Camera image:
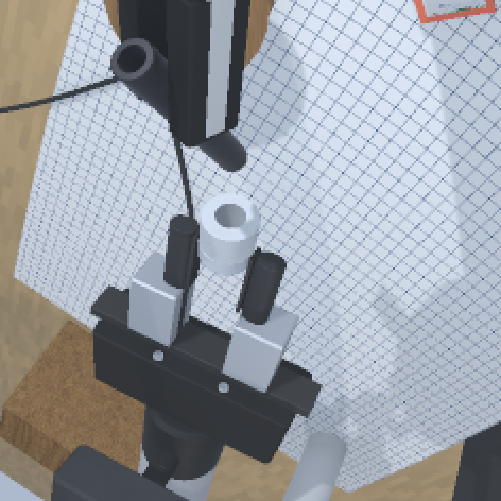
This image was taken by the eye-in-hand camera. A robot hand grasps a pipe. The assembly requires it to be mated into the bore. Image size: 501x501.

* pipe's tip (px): (232, 157)
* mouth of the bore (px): (230, 215)
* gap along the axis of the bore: 31.4 mm
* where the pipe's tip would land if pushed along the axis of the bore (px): (226, 218)

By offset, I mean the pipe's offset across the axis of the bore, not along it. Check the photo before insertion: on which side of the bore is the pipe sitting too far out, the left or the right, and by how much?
The left, 1.4 mm

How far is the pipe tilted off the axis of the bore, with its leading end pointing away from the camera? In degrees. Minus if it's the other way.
30

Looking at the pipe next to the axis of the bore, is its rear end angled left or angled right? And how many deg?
16° left
